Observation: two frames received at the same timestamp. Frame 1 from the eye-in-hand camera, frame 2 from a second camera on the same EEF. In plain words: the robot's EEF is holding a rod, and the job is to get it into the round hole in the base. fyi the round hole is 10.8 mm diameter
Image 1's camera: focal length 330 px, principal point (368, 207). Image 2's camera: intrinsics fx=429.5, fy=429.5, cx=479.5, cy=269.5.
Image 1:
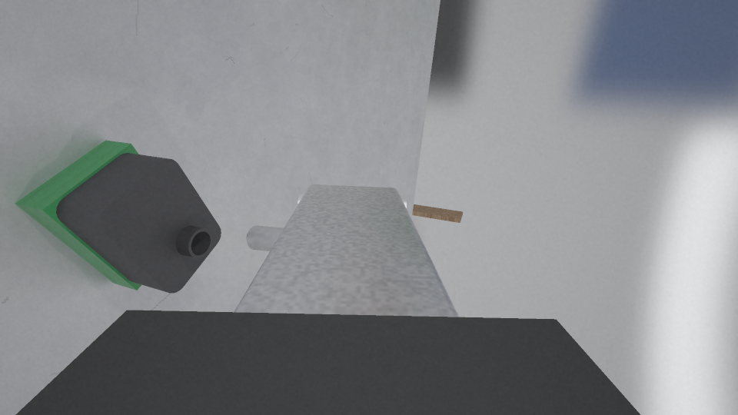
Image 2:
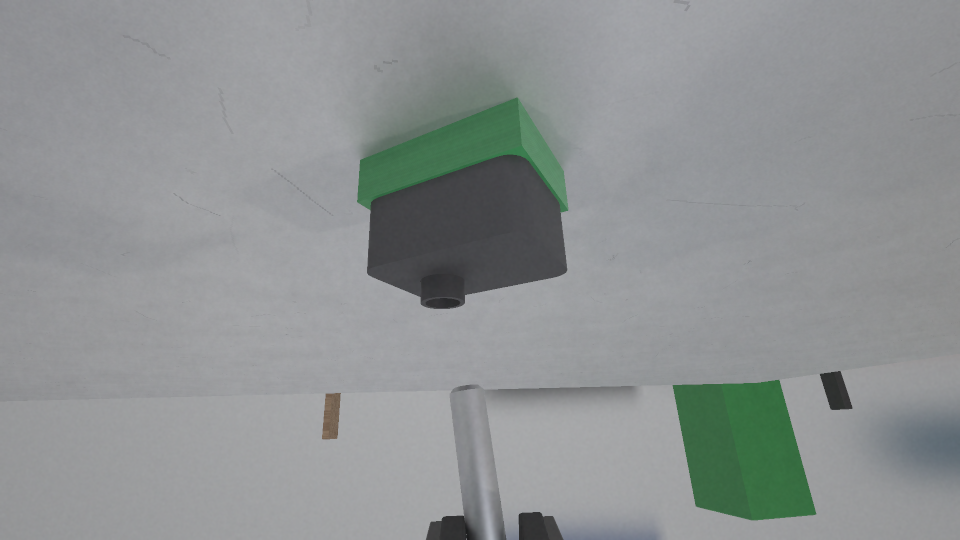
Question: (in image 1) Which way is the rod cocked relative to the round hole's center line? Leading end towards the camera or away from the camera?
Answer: away
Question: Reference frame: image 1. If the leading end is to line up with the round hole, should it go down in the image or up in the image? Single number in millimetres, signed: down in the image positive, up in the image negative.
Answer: 7
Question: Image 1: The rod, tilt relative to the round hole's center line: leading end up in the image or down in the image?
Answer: down
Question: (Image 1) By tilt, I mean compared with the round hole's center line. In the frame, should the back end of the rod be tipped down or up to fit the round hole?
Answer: down
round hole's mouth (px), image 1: (201, 243)
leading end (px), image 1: (252, 237)
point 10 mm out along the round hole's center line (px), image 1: (219, 247)
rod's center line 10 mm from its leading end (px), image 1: (271, 239)
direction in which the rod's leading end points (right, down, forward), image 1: [-0.94, -0.05, 0.35]
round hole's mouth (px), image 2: (442, 303)
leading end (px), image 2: (465, 386)
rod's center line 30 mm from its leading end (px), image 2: (481, 499)
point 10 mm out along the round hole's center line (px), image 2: (443, 335)
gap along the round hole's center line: 25 mm
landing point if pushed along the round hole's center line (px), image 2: (463, 305)
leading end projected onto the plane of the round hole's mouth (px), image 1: (206, 227)
